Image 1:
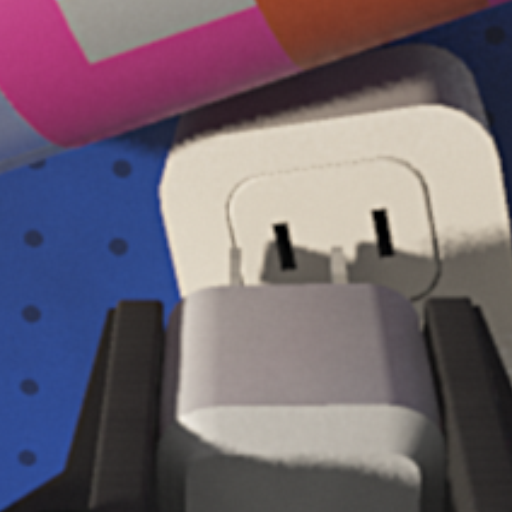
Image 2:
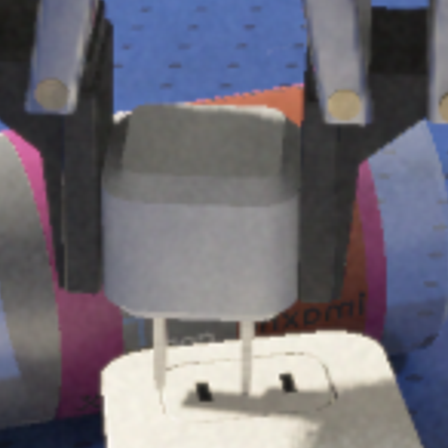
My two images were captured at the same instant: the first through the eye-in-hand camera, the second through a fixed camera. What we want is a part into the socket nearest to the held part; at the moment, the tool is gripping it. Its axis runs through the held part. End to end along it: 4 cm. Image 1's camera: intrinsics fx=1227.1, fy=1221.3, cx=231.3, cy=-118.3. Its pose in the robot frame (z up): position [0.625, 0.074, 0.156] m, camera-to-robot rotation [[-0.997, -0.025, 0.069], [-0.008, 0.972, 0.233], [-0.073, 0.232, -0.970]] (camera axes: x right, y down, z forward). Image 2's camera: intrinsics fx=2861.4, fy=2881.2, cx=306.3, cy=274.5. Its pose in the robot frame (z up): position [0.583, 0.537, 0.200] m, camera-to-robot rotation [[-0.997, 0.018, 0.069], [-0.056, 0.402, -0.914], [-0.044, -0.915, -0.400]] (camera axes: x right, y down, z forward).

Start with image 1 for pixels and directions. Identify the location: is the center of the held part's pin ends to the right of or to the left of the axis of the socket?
left

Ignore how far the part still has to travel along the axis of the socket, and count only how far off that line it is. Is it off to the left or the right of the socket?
left

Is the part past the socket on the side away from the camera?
Yes

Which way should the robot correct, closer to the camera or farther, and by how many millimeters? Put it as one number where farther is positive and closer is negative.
-3 mm

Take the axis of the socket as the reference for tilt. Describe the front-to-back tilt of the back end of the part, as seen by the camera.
Leaning away from the camera

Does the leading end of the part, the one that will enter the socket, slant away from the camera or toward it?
toward

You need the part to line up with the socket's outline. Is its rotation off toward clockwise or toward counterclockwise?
It's off toward clockwise.

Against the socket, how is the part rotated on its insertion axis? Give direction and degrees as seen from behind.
Clockwise 11°

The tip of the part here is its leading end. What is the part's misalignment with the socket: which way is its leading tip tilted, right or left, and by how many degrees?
Left, 4 degrees
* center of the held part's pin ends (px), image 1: (285, 265)
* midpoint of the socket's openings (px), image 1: (333, 239)
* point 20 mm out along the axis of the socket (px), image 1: (334, 331)
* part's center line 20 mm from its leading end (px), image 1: (292, 381)
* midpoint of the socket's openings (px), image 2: (246, 387)
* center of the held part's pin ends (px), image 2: (203, 381)
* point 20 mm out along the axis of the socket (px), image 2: (238, 263)
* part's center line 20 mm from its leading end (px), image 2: (204, 265)
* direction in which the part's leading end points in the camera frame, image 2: [-0.02, 0.86, 0.52]
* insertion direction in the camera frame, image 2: [0.04, 0.92, 0.40]
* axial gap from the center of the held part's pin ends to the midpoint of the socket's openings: 2 mm
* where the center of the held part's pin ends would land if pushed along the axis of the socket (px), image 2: (204, 395)
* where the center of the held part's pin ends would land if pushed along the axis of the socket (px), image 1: (286, 255)

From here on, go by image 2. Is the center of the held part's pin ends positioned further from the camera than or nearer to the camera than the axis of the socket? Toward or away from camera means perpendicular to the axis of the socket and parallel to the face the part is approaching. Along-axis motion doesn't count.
nearer

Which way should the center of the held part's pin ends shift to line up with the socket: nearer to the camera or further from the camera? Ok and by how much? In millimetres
2 mm further
